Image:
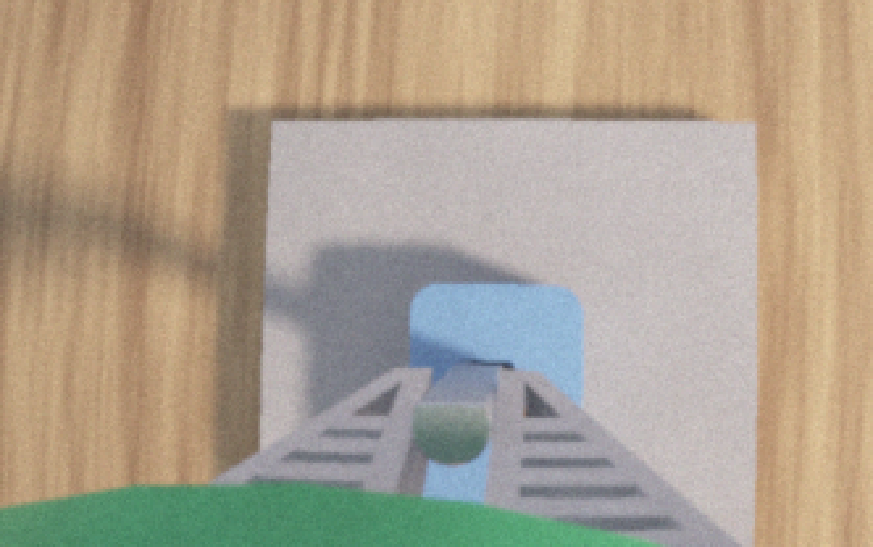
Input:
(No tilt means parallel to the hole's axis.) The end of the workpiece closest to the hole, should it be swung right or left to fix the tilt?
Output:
It should be swung right.

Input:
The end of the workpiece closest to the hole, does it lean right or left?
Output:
It leans left.

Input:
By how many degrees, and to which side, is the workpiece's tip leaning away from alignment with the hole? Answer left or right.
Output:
4 degrees, left

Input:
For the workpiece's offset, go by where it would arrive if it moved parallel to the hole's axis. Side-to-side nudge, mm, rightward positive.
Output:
1 mm

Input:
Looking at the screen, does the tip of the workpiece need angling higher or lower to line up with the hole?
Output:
Lower

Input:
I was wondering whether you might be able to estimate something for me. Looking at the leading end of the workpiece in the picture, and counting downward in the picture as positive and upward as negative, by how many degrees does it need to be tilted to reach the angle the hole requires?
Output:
+3°
